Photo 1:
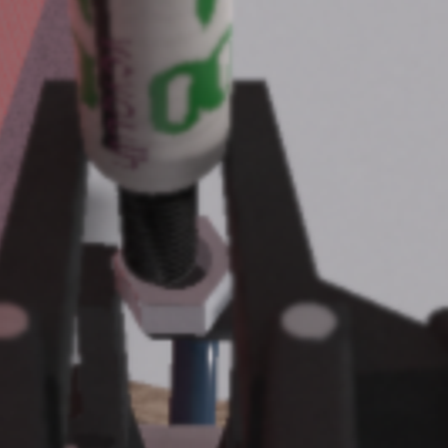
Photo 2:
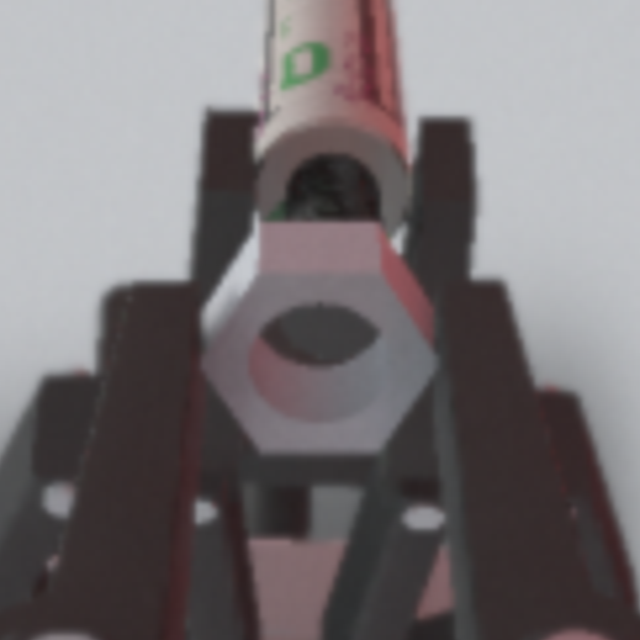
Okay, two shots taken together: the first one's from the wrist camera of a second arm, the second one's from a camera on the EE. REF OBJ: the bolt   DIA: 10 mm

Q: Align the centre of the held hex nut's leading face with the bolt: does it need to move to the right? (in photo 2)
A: Yes
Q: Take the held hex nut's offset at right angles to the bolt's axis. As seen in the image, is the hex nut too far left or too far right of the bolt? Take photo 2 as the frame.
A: Too far left
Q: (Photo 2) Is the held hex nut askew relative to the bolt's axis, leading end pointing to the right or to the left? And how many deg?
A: 0°
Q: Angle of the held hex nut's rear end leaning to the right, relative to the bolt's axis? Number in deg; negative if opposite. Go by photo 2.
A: 0
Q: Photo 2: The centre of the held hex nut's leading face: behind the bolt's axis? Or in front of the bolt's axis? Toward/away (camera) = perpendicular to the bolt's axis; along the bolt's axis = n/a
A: In front
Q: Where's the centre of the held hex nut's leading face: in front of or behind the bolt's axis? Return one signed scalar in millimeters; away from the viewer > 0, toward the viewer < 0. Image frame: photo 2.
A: -10.8
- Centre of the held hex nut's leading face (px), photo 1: [175, 258]
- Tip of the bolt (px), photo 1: [159, 255]
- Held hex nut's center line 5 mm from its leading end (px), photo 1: [175, 276]
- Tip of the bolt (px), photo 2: [334, 316]
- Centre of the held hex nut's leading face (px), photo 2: [319, 309]
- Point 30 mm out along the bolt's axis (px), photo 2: [337, 506]
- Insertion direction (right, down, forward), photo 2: [-0.01, -0.34, 0.94]
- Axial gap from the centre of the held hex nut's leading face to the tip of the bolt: 18.0 mm
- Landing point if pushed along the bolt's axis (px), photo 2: [319, 210]
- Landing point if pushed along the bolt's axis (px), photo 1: [174, 189]
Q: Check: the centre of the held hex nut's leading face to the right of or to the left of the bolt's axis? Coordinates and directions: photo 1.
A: Right
